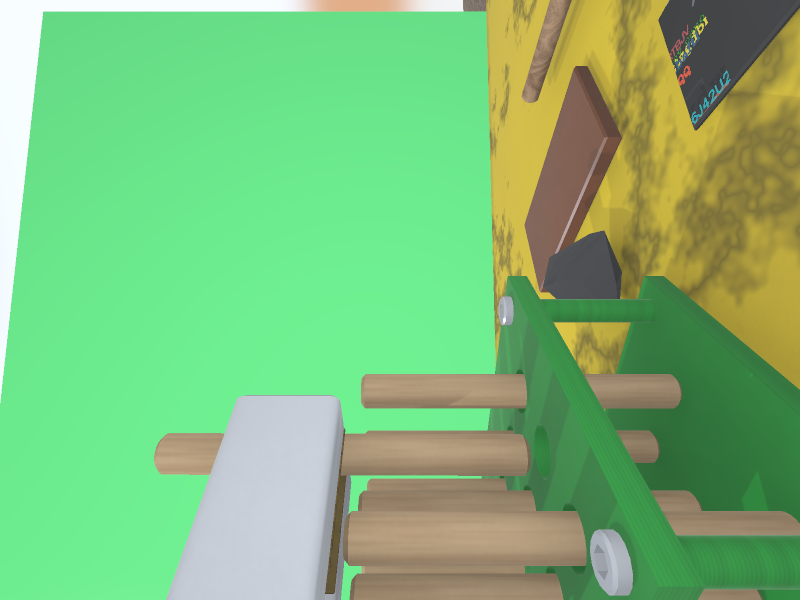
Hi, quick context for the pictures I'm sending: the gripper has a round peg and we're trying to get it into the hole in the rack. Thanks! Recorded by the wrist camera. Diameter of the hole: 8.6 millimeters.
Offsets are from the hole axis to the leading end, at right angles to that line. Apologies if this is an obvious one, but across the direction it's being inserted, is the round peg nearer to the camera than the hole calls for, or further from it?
further
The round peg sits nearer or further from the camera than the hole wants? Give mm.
Further, 0.8 mm.
